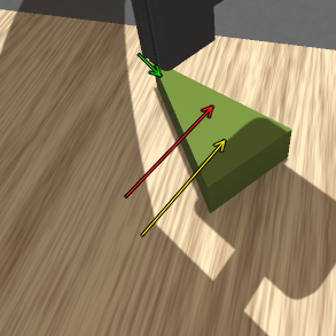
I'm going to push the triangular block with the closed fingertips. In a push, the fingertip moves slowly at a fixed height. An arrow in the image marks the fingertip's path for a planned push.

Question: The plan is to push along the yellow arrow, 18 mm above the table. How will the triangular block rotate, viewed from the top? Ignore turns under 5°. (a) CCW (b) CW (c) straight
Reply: a
